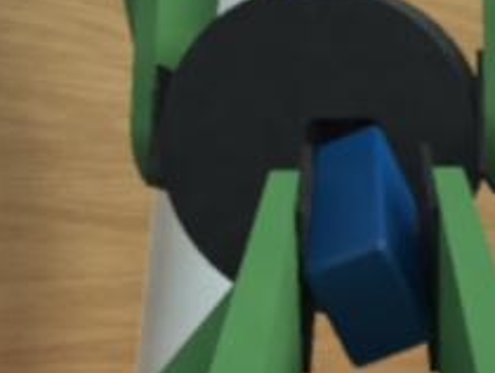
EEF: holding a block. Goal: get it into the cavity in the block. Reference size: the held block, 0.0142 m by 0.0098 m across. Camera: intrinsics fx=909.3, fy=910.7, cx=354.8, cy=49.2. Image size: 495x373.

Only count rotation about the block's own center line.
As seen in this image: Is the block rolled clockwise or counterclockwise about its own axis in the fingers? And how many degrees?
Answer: counterclockwise, 22.9°

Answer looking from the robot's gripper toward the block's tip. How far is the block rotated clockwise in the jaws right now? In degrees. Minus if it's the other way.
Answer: -22.9

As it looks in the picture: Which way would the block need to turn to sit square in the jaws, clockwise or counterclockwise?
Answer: clockwise
